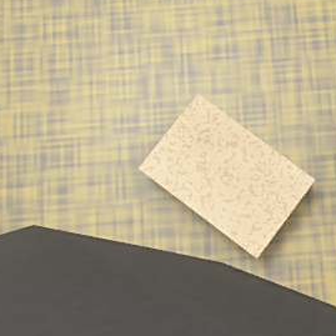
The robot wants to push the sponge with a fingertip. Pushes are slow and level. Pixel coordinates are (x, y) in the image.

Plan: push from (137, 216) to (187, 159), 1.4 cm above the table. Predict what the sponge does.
It slides, and turns clockwise by about 35° (seen from above).
